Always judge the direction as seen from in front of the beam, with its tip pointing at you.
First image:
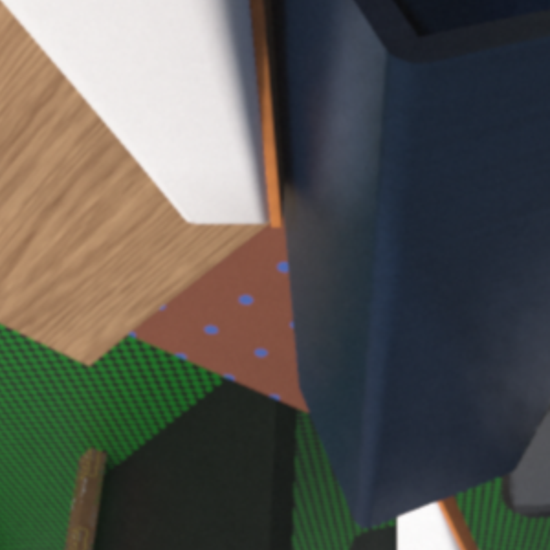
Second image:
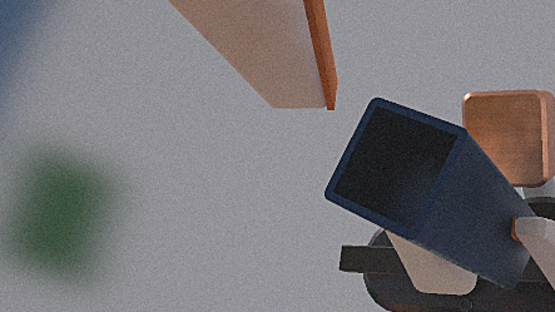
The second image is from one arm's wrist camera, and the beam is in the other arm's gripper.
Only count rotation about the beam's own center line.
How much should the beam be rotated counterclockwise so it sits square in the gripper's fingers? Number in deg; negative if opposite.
22.0
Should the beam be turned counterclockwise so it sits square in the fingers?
yes
